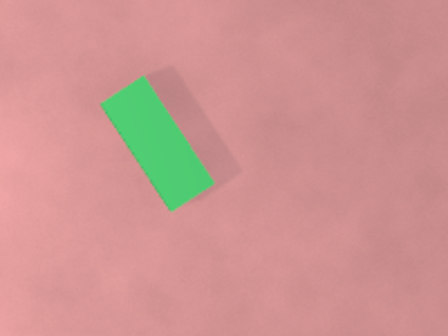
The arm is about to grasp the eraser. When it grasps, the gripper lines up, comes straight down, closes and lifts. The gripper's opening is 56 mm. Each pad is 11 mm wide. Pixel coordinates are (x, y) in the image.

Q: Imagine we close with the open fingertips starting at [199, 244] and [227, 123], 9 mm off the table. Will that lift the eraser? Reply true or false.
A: false
